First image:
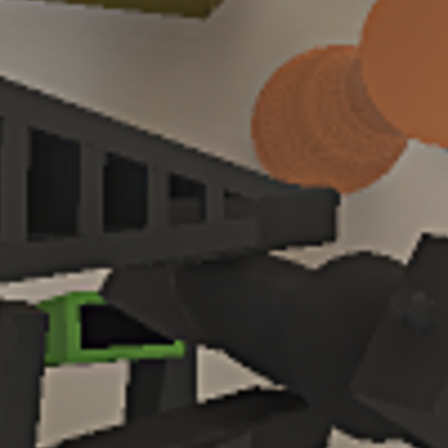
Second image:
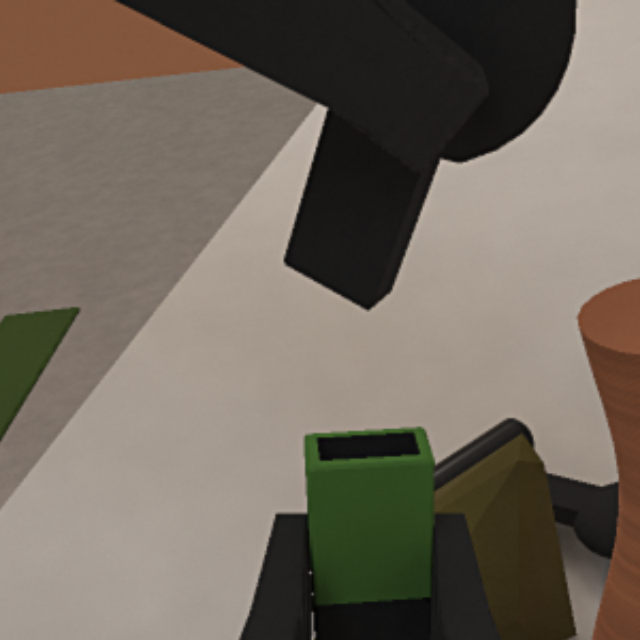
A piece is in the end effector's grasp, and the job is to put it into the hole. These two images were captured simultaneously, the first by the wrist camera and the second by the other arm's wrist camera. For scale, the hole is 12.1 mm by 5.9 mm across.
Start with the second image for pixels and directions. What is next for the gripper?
Tilt the piece's tail end 18.3° left and 10.2° farther from the camera, pivoting on its tip. Twist it 30.6° counterclockwise, as seen from its tail end. Move the piece 3.1 mm right and 2.2 mm closer to the camera. Then guide it straight in.

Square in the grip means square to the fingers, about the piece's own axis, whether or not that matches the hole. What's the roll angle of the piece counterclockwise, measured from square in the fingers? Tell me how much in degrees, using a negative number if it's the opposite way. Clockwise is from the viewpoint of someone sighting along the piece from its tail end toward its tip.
-30.6

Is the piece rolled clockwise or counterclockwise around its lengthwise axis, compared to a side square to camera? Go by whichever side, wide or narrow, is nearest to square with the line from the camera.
clockwise

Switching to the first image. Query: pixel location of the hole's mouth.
(127, 324)

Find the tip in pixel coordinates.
(142, 297)

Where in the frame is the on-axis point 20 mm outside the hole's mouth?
(168, 316)

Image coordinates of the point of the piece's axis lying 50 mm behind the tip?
(432, 360)

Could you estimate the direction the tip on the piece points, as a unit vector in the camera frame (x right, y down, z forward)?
[-0.73, -0.07, 0.69]

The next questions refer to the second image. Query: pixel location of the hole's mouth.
(367, 446)

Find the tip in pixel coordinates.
(336, 280)

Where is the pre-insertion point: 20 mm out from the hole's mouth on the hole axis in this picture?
(364, 287)

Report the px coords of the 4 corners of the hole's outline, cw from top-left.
(316, 437), (414, 431), (420, 454), (319, 461)

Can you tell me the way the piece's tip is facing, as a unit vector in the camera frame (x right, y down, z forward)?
[-0.30, 0.68, 0.67]

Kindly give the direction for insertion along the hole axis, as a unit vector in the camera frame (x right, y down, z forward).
[0.02, 0.82, 0.57]

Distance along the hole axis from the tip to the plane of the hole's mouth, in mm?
20.1 mm

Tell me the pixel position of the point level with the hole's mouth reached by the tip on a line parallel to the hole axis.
(341, 438)

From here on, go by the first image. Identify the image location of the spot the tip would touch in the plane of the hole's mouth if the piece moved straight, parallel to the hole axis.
(103, 306)

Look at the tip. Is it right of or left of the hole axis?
left

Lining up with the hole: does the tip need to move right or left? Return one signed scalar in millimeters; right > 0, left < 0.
3.2
